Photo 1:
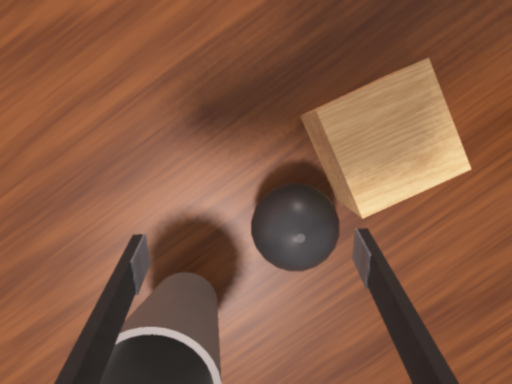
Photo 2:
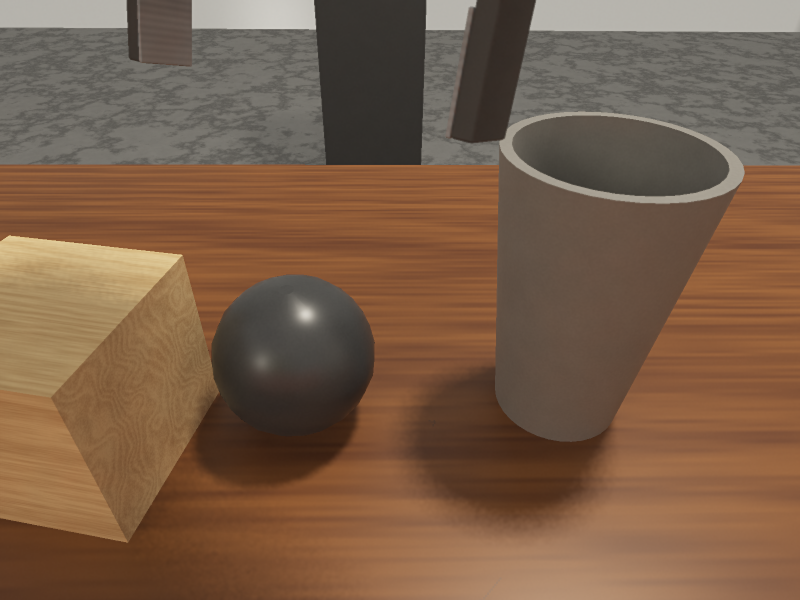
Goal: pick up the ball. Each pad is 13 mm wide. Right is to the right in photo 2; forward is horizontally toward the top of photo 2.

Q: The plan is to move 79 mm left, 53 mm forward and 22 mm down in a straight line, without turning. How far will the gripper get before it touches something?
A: All the way
